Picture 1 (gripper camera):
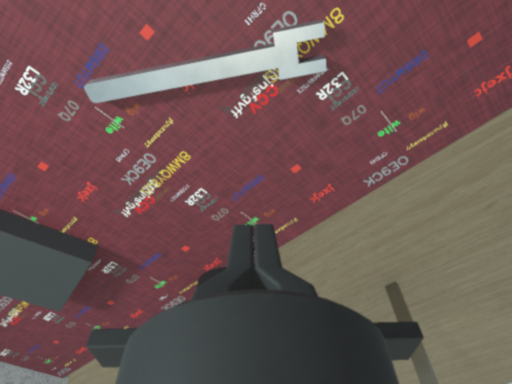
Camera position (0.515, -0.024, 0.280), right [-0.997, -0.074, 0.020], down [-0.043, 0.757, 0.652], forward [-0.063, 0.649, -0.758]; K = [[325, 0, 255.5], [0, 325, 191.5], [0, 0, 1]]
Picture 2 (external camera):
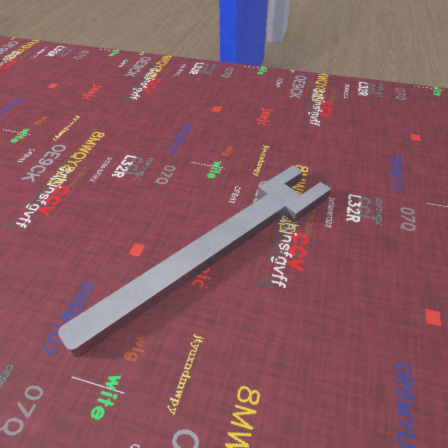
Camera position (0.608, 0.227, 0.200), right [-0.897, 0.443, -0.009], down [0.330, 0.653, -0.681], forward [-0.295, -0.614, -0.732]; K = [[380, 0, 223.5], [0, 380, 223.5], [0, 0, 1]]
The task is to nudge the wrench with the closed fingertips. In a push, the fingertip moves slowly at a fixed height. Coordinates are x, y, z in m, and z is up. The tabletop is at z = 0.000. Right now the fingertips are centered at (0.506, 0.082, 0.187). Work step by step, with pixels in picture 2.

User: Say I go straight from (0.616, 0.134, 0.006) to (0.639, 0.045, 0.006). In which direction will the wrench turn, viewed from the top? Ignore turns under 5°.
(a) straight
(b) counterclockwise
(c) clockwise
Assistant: Center of mass: (220, 241)
Path: (134, 367) to (57, 261)
Looking along the push, its line passes 0.090 m left of the center of mass.
Pushing on the left turns it clockwise.
Answer: c
